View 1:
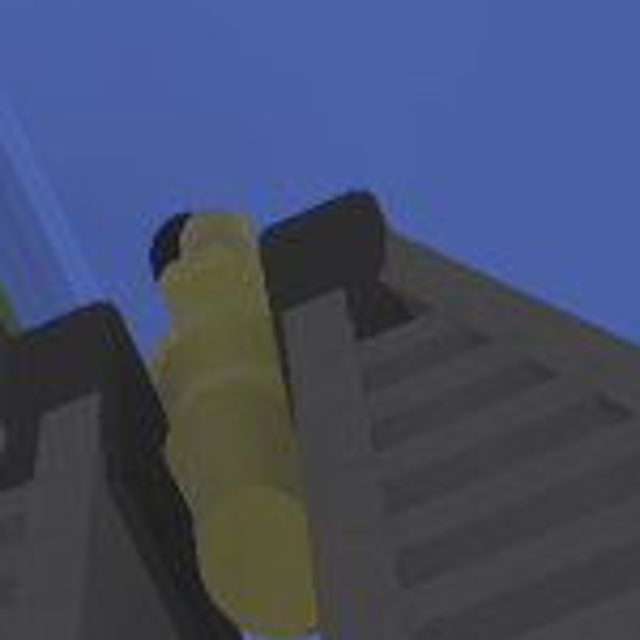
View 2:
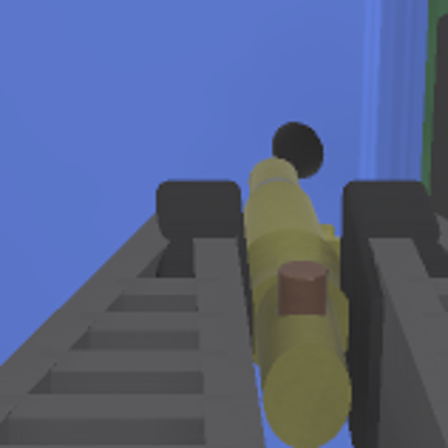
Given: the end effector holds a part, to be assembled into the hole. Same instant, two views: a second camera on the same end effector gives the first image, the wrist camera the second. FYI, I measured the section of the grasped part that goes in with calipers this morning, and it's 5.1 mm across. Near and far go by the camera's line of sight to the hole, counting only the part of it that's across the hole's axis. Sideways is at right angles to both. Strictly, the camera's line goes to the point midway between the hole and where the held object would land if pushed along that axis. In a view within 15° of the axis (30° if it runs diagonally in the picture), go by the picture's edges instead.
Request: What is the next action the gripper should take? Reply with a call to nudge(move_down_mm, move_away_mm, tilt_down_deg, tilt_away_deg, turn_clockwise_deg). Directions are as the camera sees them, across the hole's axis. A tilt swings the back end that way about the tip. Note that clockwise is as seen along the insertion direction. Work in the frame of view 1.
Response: nudge(1.3, 0.9, -18, 26, 0)
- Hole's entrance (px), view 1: [187, 255]
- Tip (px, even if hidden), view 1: [217, 239]
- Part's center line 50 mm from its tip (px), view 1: [263, 536]
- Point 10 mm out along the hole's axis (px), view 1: [263, 264]
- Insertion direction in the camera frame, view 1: [-0.46, -0.11, 0.88]
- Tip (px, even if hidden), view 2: [273, 179]
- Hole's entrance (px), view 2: [297, 150]
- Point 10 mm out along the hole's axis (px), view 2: [251, 178]
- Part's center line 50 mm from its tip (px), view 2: [304, 379]
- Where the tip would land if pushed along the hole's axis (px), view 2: [296, 165]
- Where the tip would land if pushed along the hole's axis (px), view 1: [178, 235]
